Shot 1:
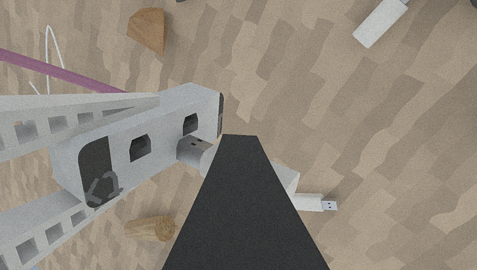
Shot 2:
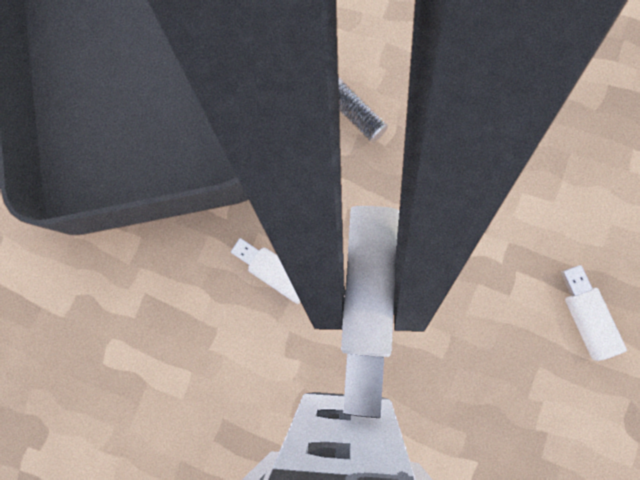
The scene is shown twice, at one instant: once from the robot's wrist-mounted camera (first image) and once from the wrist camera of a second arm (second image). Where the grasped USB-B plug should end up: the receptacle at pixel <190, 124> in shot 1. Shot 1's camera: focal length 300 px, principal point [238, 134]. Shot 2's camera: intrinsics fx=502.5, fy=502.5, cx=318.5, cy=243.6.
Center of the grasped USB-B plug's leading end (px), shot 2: [361, 413]
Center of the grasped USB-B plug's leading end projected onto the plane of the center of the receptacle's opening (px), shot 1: [179, 143]
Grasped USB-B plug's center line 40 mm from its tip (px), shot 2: [373, 220]
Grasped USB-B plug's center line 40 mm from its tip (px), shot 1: [286, 190]
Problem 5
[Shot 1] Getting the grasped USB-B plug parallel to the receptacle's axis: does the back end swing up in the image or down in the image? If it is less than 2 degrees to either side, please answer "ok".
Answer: ok
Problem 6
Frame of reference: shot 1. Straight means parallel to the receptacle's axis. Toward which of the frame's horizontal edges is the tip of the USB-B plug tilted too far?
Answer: Toward the bottom edge
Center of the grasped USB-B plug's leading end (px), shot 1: [183, 145]
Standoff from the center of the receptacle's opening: 2.1 mm
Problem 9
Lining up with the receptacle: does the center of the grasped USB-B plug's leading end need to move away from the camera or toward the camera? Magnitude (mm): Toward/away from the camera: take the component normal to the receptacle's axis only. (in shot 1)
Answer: Away, 1.3 mm
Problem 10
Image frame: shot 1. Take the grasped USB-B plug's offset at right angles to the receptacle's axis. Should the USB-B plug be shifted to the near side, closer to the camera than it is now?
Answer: No
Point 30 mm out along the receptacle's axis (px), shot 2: [340, 274]
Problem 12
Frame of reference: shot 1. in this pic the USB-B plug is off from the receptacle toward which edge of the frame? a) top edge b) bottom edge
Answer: b
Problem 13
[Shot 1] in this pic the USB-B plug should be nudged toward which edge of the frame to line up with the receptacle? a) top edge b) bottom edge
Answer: a
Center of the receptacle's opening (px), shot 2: [333, 414]
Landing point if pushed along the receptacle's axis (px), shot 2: [361, 423]
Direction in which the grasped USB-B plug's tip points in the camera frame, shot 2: [-0.08, 0.99, -0.14]
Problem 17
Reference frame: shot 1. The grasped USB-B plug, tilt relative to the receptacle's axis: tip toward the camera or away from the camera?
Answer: Toward
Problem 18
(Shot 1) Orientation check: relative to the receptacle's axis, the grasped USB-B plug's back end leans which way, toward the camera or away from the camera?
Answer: Away
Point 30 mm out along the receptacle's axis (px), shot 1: [260, 153]
